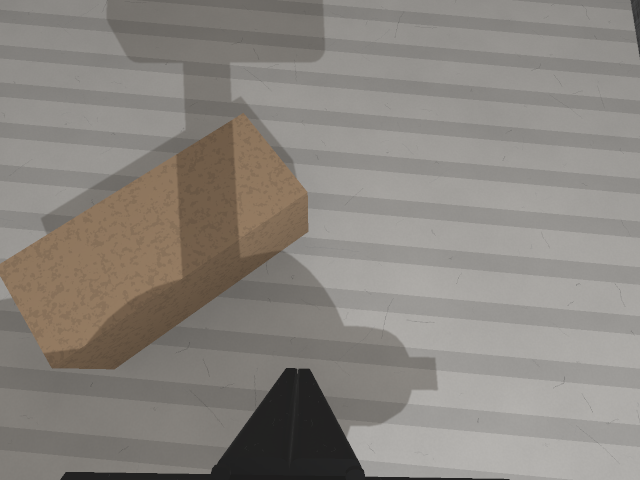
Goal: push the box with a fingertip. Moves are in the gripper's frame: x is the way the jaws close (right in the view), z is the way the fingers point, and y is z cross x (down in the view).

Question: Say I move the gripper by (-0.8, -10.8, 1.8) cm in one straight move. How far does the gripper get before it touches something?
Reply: About 5.5 cm

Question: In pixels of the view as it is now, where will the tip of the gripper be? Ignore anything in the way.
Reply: (282, 88)

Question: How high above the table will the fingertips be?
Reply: 4.7 cm

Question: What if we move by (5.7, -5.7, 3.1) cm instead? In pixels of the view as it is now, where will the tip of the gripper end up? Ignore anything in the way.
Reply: (434, 221)

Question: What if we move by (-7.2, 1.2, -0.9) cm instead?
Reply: (105, 412)
